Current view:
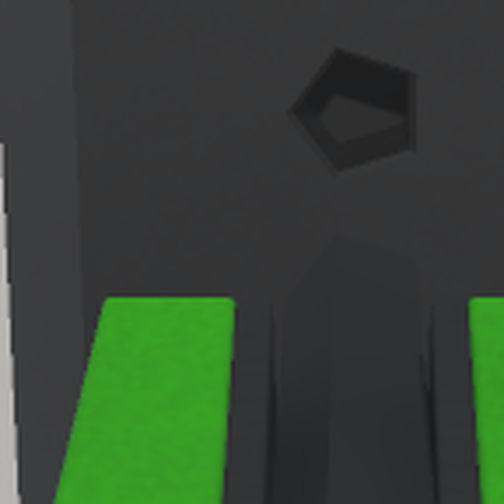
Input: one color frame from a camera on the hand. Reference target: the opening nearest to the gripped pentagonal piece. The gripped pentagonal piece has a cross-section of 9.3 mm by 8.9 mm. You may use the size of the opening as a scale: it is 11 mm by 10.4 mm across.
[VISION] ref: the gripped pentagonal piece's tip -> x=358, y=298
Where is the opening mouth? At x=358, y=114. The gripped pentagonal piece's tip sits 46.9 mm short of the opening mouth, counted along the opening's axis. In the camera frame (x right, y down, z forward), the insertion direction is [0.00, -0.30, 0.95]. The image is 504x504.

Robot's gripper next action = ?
It's lined up and straight, so push it straight in.
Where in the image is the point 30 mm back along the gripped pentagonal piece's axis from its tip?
x=357, y=487
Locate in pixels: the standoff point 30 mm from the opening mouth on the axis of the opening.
x=359, y=221
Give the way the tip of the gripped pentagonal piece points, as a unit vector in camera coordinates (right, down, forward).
[0.00, -0.30, 0.95]
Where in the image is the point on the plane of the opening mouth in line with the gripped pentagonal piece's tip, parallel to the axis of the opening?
x=356, y=114
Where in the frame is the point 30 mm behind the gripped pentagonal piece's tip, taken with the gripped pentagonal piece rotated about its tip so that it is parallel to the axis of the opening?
x=359, y=487
